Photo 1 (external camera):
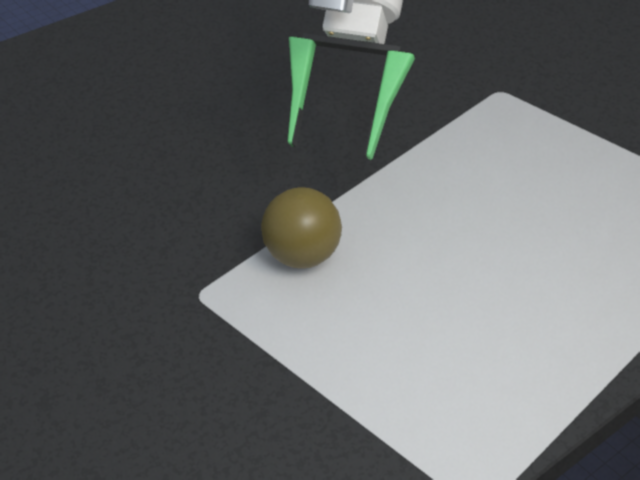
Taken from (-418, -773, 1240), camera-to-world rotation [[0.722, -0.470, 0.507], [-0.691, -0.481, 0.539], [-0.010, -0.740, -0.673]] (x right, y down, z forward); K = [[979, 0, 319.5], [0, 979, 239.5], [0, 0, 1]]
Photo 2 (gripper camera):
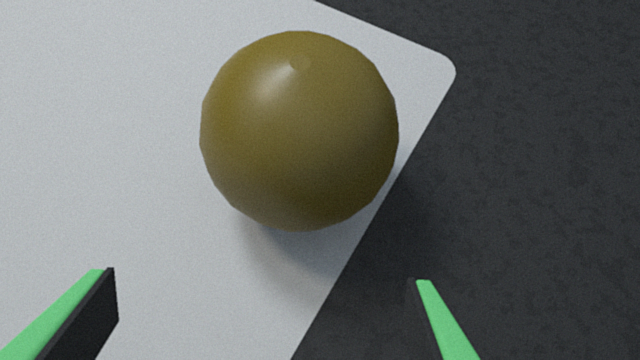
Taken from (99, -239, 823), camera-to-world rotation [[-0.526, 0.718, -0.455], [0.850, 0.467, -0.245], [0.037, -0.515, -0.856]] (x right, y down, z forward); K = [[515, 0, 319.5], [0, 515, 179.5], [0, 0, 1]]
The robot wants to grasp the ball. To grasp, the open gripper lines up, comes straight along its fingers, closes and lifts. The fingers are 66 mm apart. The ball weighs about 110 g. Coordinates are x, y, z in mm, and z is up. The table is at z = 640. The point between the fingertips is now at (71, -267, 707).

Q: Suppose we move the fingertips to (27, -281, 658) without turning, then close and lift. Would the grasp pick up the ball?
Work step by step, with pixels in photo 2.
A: Open fingertips: (216, 217) and (400, 223)
Their height above the table: 18 mm
Way in: clear.
The fingers overlap it by 17 mm from their tips.
They only catch its edge, so the first finger pushes it aside.
Answer: No.
